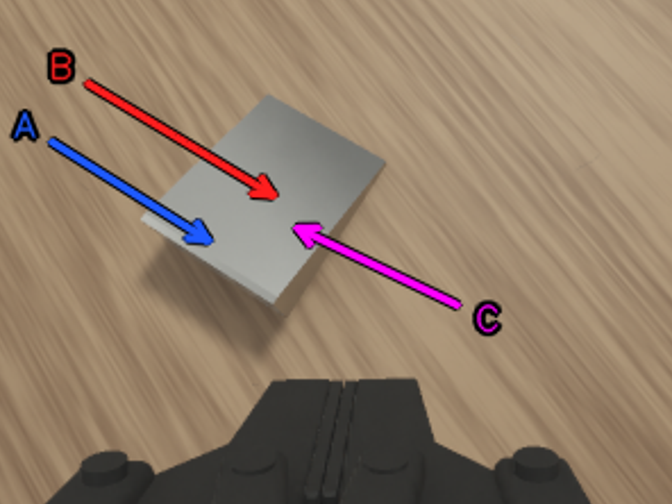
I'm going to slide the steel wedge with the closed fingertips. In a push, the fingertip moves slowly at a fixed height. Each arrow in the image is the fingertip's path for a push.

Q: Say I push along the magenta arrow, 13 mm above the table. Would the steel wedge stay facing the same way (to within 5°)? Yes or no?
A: Yes
